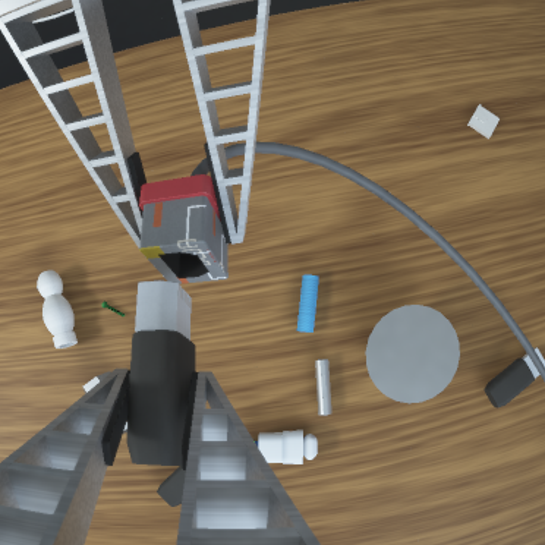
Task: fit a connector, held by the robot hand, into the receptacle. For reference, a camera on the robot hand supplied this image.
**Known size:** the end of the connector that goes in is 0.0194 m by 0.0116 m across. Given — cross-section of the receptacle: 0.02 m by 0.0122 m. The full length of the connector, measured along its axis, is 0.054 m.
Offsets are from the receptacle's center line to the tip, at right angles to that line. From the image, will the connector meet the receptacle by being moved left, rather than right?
No
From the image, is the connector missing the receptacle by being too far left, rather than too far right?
Yes
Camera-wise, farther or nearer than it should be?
Nearer
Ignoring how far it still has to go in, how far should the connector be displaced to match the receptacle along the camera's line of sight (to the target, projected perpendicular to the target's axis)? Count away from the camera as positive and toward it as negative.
+3.4 mm
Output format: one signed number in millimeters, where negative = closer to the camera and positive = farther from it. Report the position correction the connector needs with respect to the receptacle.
3.4
